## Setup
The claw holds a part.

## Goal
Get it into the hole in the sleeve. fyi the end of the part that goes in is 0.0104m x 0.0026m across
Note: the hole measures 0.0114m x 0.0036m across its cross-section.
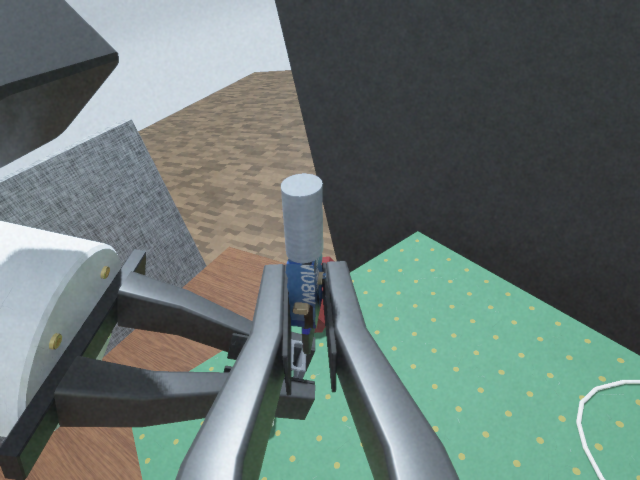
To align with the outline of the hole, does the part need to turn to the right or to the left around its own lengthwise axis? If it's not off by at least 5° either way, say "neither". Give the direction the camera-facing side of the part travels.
right

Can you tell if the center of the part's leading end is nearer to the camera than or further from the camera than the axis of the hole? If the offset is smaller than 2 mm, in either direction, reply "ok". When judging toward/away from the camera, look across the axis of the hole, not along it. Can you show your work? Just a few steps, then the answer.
Tip at (309, 343), hole at (298, 354)
Gap along the axis ≈ 20.5 mm
Pushed straight in, it lands at (294, 379)
Its miss has a component of 24.2 px nearer to the camera
Scale that way ≈ 2.16 px/mm
Offset = 24.2 / 2.16 = 11.2 mm
So: nearer

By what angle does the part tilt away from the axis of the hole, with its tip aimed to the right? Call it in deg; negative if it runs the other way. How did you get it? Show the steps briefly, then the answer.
Tip at (309, 343)
50 mm back along its center line: (303, 217)
If it were straight, that would be at (357, 224)
The difference has a component of 52.2 px to the left
At about 3.74 px/mm, that's 52.2 / 3.74 = 14.0 mm
Its rear end leans asin(14.0 / 50) = 16° that way, so its tip points to the right
So: 16

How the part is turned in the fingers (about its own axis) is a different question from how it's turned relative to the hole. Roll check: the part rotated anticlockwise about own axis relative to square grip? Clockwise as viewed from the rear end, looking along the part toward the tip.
no

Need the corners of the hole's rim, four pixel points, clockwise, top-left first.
(294, 342), (303, 343), (302, 367), (293, 366)

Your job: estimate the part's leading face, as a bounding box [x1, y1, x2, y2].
[304, 333, 313, 354]

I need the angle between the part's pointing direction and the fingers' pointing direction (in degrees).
90°

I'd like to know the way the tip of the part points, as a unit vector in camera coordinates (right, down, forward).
[0.02, 0.82, 0.57]

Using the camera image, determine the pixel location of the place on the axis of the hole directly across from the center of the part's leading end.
(311, 319)
